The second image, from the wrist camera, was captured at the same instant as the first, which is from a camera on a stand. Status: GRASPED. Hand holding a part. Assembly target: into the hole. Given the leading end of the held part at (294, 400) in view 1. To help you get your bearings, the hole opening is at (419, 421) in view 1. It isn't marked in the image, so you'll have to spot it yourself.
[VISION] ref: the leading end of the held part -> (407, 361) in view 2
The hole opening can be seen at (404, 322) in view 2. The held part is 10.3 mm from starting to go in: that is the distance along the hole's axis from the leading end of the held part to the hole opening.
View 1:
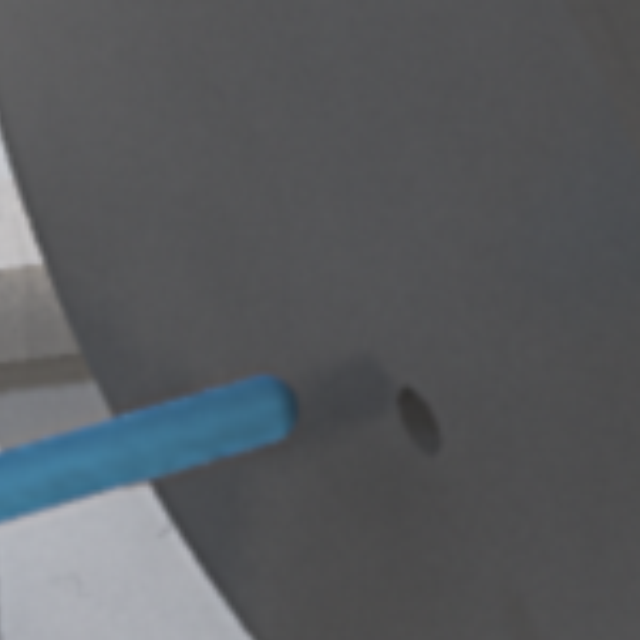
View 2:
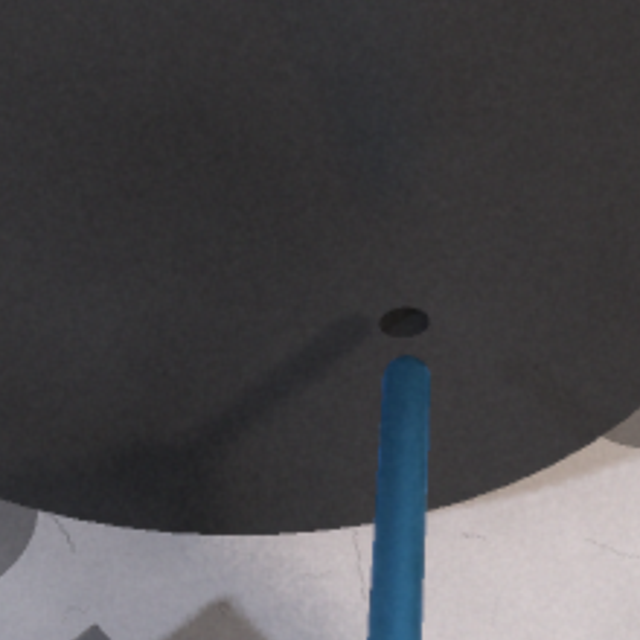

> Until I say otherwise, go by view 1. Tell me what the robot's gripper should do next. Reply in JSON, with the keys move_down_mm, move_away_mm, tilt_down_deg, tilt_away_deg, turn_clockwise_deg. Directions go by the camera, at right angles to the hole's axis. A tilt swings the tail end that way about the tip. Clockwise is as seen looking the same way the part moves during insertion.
{"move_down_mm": 5.1, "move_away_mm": 5.5, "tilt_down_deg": 8, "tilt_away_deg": 0, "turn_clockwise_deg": 0}
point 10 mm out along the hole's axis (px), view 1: (302, 478)
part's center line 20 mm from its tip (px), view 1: (23, 480)
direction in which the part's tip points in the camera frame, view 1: [0.85, -0.24, 0.47]
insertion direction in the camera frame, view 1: [0.80, -0.37, 0.47]
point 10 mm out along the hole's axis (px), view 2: (410, 401)
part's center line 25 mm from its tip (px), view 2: (397, 580)
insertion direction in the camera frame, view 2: [-0.08, -0.85, 0.51]
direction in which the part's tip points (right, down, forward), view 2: [0.03, -0.80, 0.59]
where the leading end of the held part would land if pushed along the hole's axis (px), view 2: (400, 278)
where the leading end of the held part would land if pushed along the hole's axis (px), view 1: (418, 342)

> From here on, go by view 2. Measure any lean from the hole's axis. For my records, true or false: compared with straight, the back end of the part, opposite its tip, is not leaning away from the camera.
True

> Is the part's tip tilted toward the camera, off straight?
No.
